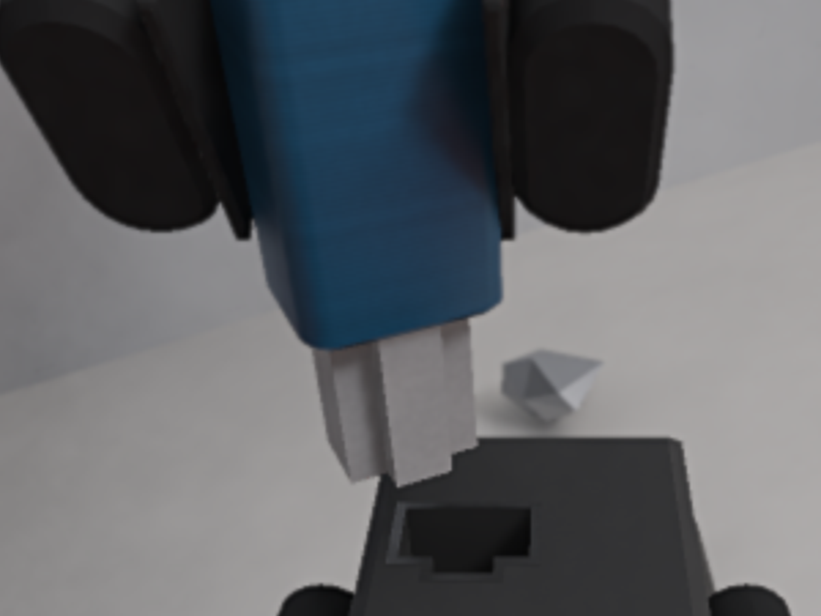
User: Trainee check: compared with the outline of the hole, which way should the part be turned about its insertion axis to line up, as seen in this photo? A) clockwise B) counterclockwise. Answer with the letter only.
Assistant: A
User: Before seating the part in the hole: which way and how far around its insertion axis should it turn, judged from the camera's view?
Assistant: clockwise 27°
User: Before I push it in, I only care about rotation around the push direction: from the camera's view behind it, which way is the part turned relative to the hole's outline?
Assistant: Counterclockwise
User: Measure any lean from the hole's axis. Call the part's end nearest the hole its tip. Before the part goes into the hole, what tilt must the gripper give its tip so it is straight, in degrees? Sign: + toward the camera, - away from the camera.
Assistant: +2°
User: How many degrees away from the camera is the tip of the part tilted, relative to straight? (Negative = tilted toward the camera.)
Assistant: 2°
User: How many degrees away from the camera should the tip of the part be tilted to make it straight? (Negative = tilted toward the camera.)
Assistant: -2°
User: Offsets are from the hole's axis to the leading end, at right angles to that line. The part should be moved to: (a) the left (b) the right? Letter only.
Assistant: b
